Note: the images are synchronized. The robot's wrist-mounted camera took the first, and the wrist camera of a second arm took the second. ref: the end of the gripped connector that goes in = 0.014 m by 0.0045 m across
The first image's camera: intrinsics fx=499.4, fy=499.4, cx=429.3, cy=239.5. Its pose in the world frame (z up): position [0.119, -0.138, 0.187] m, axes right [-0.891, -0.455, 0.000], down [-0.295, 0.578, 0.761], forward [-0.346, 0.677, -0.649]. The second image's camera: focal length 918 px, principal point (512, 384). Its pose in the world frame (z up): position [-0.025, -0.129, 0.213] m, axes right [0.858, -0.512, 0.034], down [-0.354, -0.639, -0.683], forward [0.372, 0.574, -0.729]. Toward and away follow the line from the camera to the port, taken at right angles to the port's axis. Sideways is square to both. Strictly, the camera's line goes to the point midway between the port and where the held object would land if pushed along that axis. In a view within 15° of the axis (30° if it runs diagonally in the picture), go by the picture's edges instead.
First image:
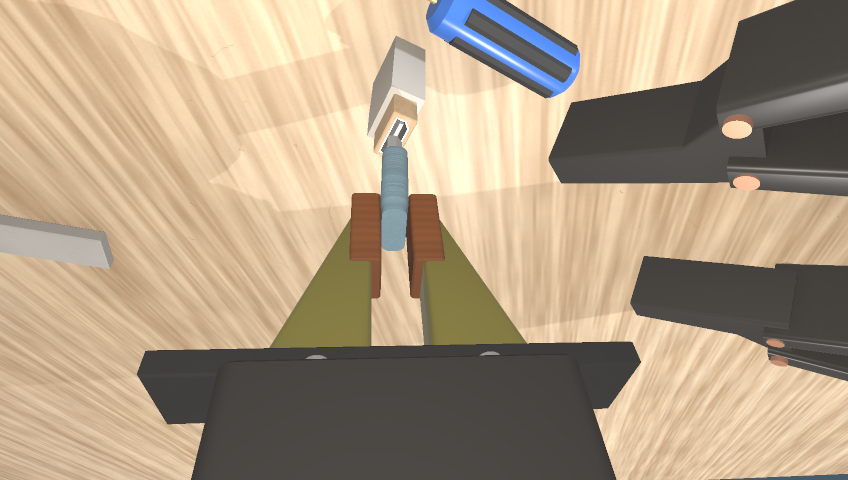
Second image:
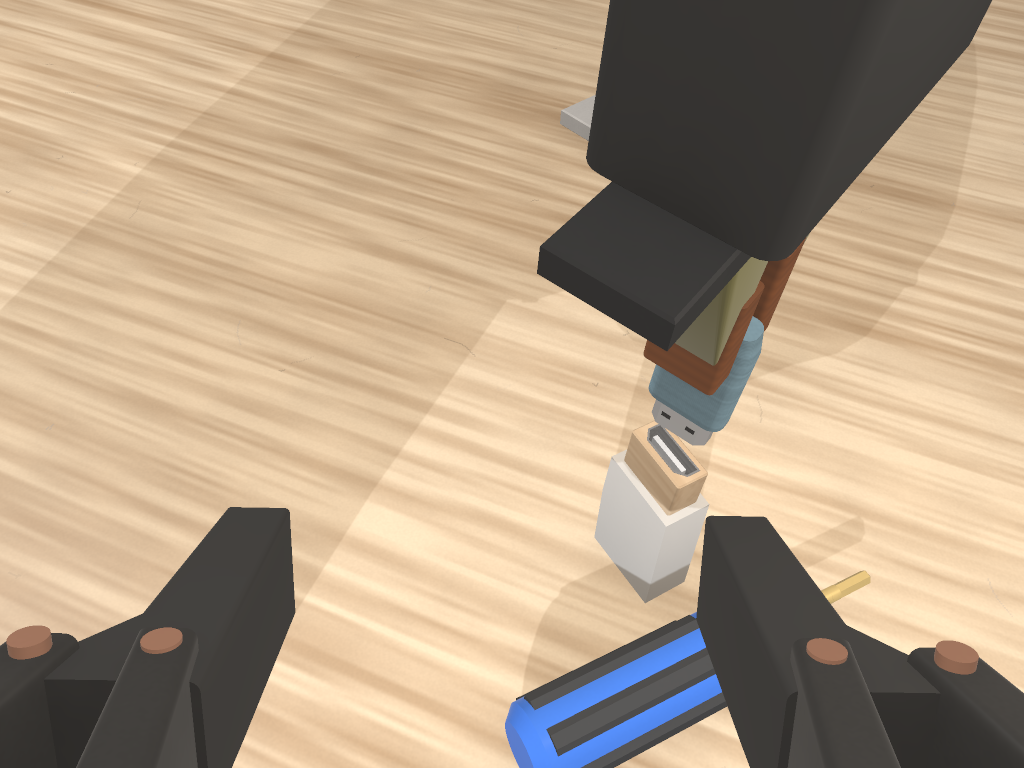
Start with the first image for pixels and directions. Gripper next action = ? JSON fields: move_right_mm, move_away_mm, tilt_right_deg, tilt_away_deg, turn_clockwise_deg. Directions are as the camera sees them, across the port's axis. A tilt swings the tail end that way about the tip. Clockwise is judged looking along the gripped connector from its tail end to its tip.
{"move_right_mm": 0.0, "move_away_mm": 0.0, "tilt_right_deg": -1, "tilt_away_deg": 2, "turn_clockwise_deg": 22}
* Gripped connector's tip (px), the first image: (394, 153)
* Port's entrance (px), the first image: (394, 137)
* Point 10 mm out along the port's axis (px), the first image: (394, 155)
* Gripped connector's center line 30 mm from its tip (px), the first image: (393, 212)
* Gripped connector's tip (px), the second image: (678, 427)
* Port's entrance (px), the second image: (670, 451)
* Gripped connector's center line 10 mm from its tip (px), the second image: (689, 401)
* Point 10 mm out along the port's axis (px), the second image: (679, 425)
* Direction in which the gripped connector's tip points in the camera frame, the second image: [-0.09, 0.61, 0.78]
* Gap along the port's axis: 9.1 mm
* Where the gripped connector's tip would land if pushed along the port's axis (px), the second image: (670, 451)
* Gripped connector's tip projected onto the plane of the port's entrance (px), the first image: (394, 137)
